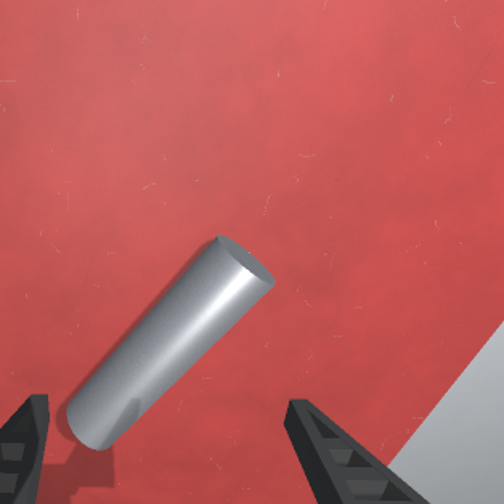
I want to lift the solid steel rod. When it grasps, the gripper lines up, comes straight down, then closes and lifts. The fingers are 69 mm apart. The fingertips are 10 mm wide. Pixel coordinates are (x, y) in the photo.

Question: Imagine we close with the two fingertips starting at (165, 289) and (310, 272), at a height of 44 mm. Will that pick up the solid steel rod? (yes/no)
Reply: no
